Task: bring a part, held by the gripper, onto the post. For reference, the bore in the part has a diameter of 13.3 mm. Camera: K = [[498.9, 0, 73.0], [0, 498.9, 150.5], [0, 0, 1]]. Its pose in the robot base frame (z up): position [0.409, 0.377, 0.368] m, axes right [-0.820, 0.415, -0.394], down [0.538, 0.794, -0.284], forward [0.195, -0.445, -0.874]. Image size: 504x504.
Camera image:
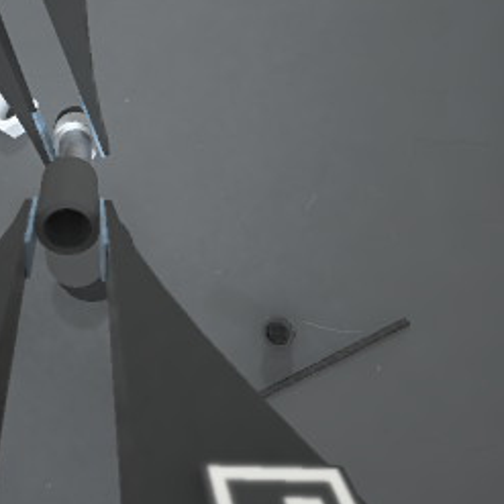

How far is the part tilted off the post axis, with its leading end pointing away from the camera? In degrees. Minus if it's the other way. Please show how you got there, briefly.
Leading end at (69, 180)
20 mm back along its center line: (68, 214)
If it were straight, that would be at (68, 207)
The difference has a component of 7.9 px further from the camera
At about 3.15 px/mm, that's 7.9 / 3.15 = 2.5 mm
Its tail end leans asin(2.5 / 20) = 7° that way, so its leading end points nearer to the camera
So: -7
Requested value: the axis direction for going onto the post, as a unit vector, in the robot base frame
[0.00, -0.68, -0.74]
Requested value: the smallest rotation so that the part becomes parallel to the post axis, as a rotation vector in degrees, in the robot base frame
[6, -3, 3]
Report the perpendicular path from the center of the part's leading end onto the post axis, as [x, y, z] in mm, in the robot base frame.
[-1.3, 0.7, -0.7]
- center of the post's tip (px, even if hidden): (75, 170)
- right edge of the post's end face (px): (89, 171)
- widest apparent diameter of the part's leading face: 56 px
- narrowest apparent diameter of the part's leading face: 48 px
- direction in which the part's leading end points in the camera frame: [0.02, -0.44, 0.90]
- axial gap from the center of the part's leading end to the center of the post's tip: 8.6 mm
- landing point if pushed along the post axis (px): (70, 170)
